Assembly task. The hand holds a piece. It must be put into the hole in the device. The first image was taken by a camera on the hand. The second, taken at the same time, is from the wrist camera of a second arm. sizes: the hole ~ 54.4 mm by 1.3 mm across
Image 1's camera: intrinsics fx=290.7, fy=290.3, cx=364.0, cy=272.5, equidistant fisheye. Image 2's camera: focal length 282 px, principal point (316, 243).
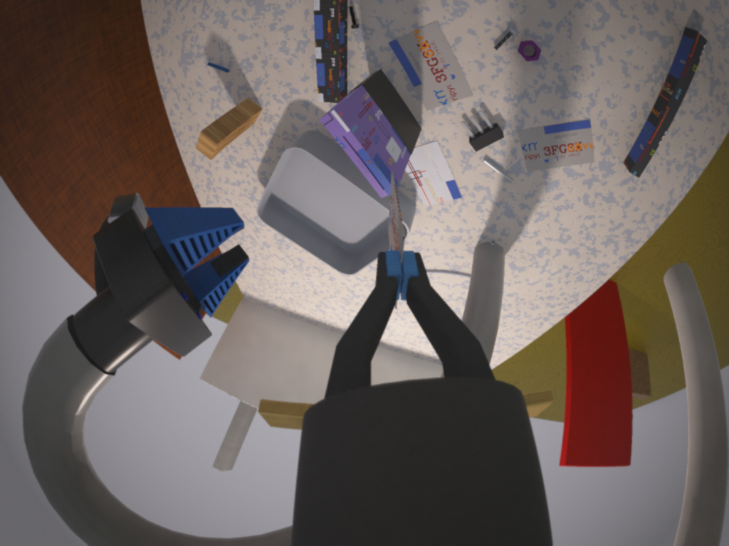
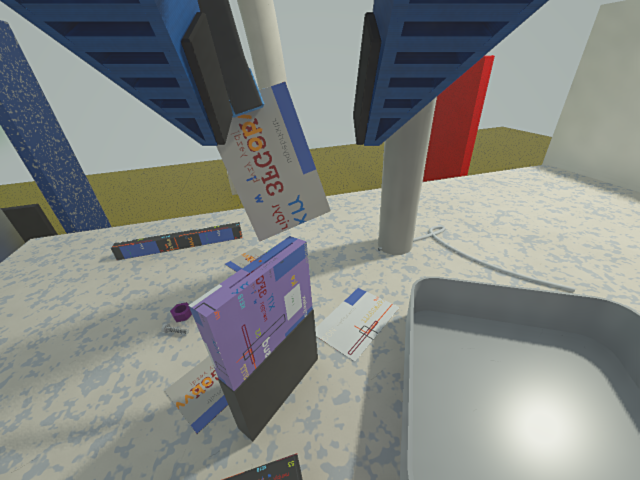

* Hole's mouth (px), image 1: (364, 163)
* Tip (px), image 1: (390, 202)
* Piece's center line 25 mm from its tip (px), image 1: (392, 218)
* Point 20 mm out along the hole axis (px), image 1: (356, 177)
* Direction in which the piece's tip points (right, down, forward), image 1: [0.01, -0.67, 0.74]
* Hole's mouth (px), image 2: (264, 263)
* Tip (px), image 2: (295, 226)
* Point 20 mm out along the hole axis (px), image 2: (258, 235)
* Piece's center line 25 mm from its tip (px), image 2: (282, 191)
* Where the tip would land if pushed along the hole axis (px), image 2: (297, 236)
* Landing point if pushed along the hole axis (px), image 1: (392, 196)

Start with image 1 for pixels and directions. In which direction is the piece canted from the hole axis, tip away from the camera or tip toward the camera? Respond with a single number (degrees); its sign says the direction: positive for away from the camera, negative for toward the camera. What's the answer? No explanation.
17

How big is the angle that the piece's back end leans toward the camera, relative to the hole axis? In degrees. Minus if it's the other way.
17

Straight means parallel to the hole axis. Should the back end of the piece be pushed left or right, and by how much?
Left, 12°

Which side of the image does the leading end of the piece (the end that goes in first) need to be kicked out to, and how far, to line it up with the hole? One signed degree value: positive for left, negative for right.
-12°

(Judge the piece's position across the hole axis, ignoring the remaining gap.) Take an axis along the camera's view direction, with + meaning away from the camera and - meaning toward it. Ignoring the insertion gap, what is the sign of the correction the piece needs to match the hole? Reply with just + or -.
-

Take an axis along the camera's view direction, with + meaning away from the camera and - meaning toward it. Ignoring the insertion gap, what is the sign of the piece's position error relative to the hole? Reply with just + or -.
+

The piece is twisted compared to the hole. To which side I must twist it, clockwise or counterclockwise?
Counterclockwise

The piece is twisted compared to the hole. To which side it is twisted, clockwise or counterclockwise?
Clockwise

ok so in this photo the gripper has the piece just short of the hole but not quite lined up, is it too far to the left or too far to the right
too far to the right

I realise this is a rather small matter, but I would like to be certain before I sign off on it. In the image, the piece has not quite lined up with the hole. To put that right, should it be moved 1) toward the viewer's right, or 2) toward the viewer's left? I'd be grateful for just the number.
2

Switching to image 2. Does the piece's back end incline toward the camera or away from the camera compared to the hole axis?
Away

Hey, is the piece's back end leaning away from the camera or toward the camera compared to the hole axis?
Away
